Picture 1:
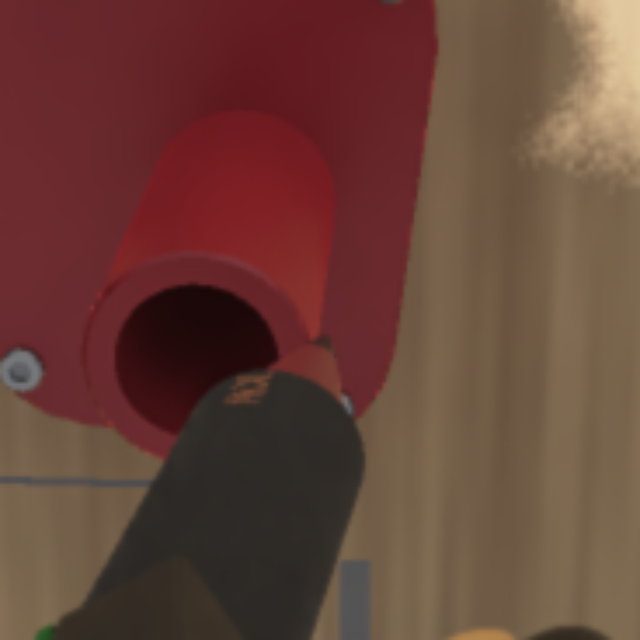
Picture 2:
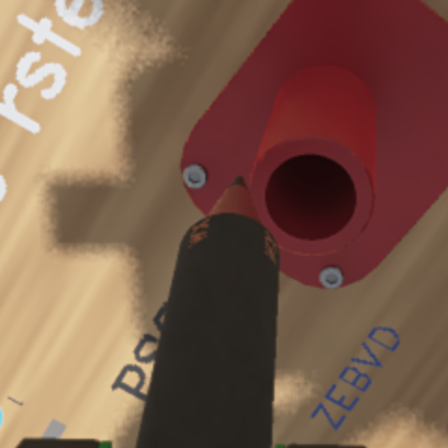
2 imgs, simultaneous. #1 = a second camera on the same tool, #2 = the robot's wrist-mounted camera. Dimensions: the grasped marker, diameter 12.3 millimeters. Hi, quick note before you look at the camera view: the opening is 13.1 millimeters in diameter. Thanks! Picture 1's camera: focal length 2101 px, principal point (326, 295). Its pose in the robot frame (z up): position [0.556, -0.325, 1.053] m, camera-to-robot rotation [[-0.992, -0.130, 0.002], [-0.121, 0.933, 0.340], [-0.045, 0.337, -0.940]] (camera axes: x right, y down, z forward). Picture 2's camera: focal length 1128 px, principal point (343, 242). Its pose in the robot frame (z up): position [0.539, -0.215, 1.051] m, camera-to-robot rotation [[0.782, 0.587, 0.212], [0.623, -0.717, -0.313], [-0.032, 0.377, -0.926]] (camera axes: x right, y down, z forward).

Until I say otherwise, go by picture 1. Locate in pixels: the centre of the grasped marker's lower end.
(324, 342)
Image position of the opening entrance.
(196, 362)
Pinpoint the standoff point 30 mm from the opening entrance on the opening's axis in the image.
(148, 532)
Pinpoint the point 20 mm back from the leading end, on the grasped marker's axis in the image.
(282, 436)
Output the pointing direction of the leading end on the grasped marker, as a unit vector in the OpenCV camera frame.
[0.14, -0.30, 0.94]
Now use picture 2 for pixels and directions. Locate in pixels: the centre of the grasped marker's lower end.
(239, 179)
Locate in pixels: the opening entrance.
(310, 197)
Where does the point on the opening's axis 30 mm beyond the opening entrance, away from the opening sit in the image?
(295, 284)
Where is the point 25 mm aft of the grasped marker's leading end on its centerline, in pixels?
(228, 263)
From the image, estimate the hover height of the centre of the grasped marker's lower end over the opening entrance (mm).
1.6
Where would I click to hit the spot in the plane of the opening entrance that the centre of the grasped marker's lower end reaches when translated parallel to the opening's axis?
(240, 176)
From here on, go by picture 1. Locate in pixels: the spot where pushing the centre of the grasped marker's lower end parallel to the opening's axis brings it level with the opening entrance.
(324, 335)
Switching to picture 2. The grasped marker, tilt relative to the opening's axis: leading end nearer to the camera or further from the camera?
Nearer
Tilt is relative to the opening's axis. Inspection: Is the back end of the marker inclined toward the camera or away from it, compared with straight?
The back end is inclined 4° away from the camera.
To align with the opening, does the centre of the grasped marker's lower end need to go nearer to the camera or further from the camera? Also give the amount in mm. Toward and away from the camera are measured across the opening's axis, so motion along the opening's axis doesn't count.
0.5 mm further
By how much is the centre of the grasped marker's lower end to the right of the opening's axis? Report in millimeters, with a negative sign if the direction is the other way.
-10.3
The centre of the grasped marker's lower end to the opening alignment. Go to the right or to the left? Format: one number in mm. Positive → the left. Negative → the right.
-10.3
